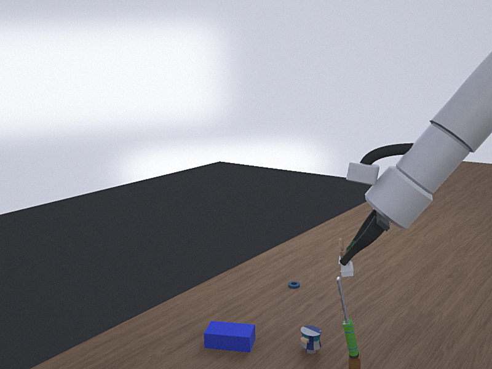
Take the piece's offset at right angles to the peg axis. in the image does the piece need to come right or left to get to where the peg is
left

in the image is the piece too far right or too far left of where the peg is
too far right

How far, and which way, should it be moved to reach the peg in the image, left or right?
13.3 mm left
